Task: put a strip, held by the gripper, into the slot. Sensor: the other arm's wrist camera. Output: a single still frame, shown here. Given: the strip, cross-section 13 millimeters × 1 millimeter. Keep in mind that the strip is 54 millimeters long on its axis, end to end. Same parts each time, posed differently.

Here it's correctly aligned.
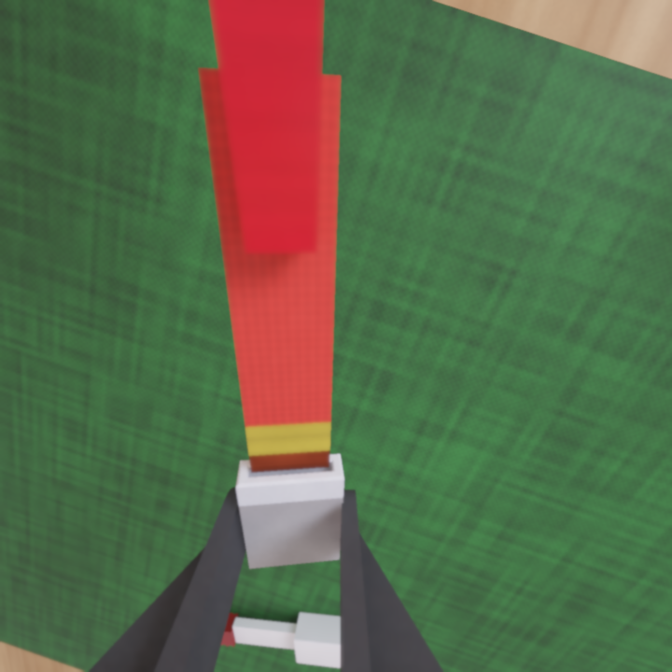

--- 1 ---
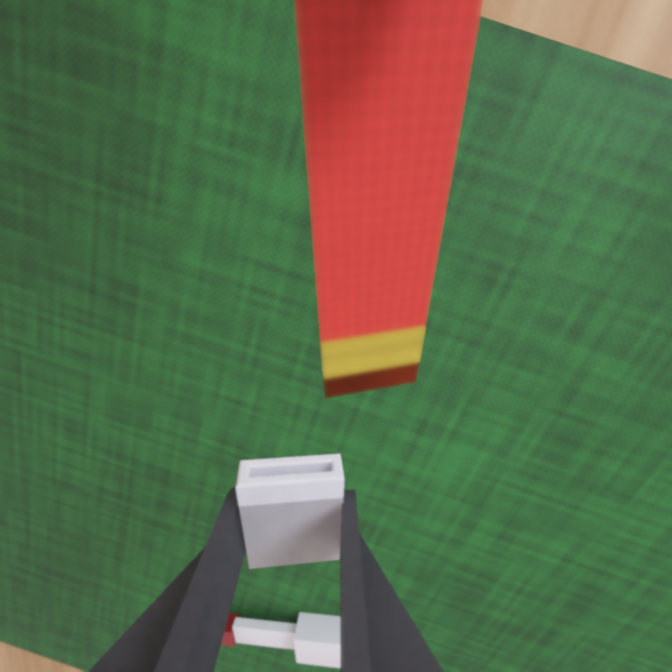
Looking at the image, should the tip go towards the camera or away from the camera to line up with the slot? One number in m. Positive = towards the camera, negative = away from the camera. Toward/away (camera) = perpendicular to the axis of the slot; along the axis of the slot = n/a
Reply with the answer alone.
-0.0015

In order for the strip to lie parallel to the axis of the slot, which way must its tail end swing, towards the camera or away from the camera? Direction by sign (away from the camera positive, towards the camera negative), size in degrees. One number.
11

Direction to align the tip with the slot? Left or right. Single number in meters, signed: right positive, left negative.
-0.0119

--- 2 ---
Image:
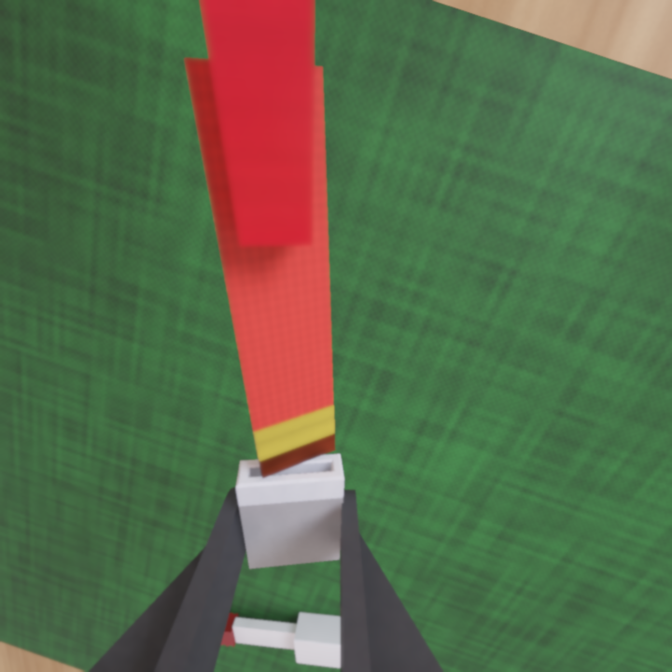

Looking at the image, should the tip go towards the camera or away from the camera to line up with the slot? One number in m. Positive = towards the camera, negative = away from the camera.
0.0004

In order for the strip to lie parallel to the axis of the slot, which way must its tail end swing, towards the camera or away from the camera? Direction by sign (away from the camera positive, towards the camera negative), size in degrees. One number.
0

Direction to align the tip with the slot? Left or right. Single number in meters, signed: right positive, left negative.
-0.0015

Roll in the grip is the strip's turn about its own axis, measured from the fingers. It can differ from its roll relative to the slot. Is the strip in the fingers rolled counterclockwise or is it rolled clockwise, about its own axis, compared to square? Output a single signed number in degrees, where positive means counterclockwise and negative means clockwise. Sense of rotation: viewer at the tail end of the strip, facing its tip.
20

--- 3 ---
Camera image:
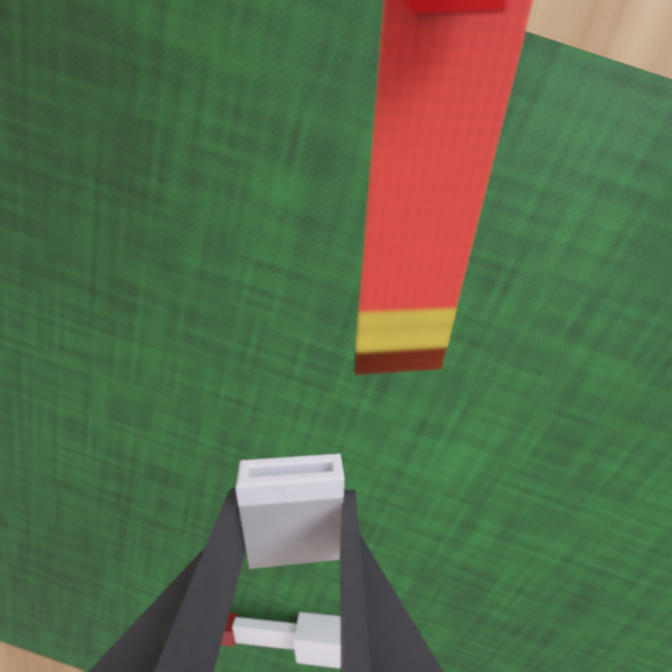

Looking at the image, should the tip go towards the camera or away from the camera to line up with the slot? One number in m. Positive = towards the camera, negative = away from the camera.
0.0021

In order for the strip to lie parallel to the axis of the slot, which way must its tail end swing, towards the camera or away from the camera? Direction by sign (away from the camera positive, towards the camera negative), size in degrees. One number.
4

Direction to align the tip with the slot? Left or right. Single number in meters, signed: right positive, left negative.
-0.0160

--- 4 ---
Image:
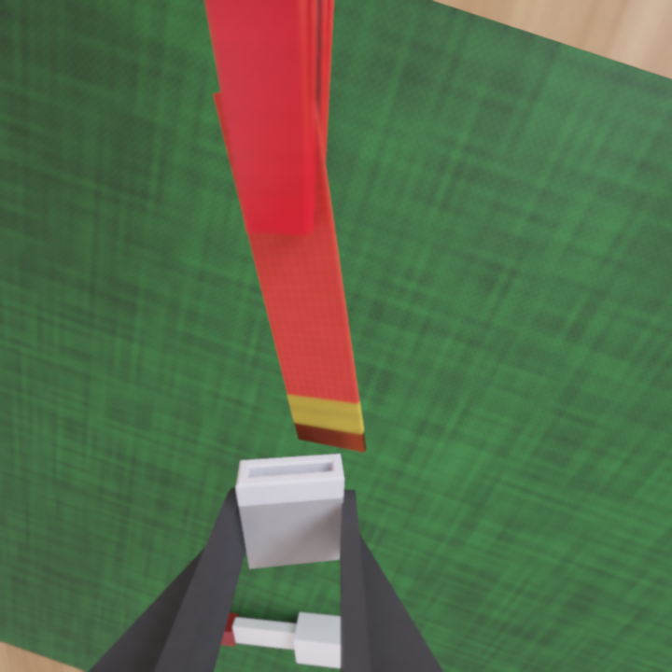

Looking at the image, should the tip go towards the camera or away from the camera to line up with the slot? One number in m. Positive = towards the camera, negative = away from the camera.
0.0039

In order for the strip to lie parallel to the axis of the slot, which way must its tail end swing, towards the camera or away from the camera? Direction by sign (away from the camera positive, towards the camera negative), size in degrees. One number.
-4

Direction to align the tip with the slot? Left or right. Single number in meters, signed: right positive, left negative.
-0.0070

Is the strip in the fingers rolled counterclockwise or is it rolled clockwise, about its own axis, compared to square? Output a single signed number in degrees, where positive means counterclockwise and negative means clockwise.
-17

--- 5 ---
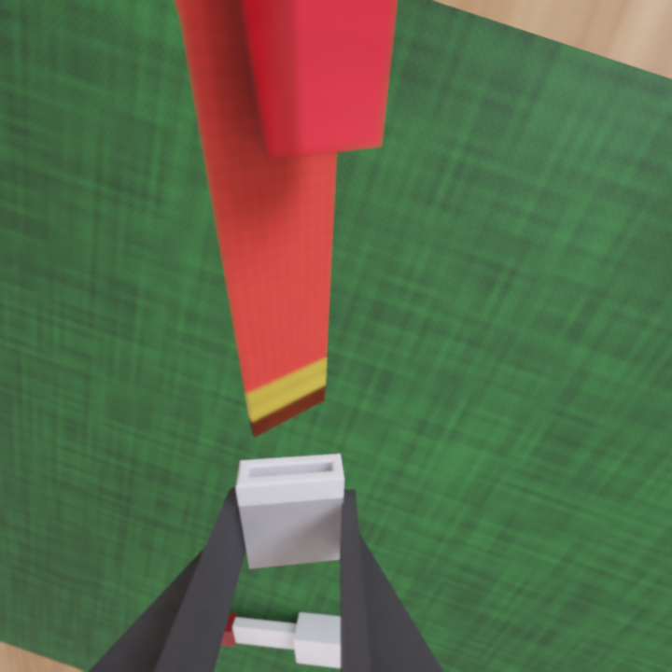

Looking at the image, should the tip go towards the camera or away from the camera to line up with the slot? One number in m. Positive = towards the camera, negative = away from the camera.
0.0025

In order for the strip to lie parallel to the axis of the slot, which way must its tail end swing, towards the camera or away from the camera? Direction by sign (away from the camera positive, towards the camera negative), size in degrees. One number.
11

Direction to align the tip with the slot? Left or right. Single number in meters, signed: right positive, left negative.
-0.0003

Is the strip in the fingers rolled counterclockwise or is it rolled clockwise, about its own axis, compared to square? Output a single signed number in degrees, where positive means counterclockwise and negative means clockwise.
1

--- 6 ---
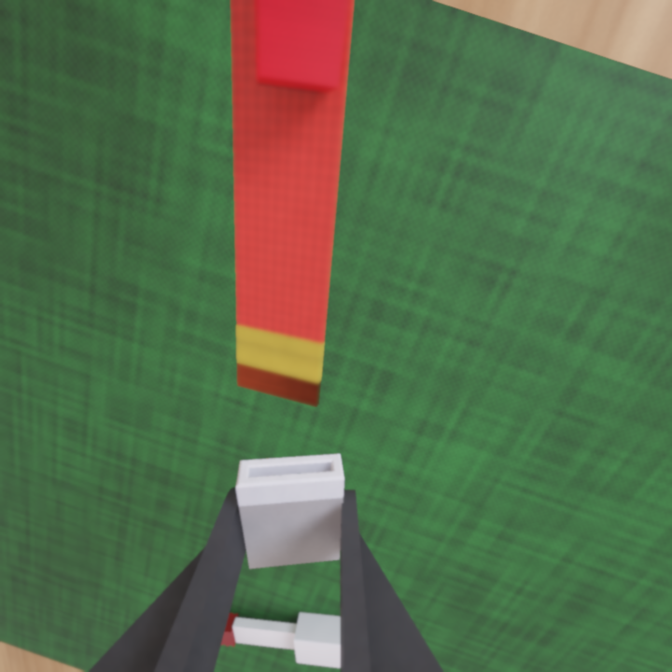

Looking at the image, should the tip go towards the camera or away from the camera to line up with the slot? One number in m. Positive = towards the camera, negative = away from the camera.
0.0012

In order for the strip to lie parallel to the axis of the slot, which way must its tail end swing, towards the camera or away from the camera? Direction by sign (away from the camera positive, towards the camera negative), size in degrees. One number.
-5

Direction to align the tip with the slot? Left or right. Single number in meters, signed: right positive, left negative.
0.0015

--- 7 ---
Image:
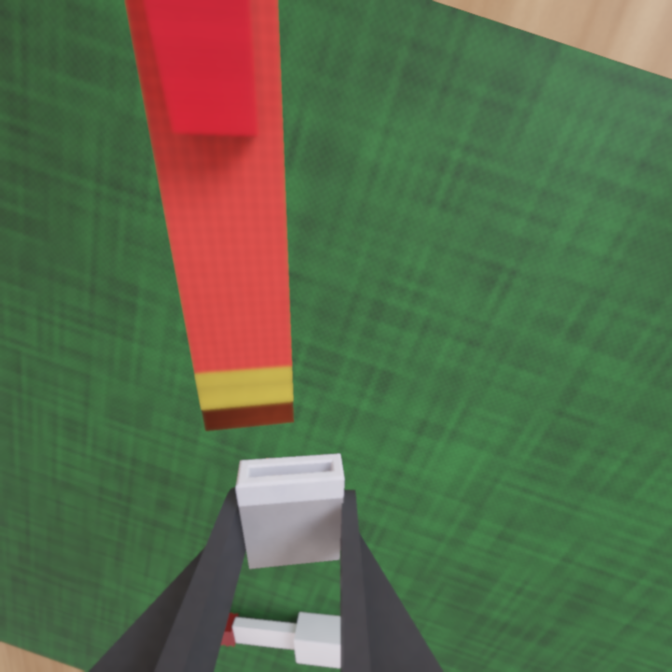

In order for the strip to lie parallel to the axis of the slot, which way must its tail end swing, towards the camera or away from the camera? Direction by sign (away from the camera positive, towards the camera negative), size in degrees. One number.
-2

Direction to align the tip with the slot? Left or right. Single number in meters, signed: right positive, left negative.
0.0057

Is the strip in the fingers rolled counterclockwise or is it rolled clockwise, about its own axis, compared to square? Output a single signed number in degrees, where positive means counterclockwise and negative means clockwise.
0
